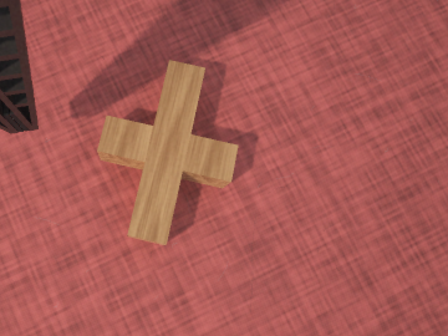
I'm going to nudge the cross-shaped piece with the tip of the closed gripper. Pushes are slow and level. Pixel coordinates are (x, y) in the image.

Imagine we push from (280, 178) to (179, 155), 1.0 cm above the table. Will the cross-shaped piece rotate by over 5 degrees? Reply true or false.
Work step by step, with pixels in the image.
In the image, it goes mostly left.
The center of mass is at (166, 153).
The push's line passes through the center of mass.
Pushing left, through the center of mass, slides it with almost no turn.
Answer: false
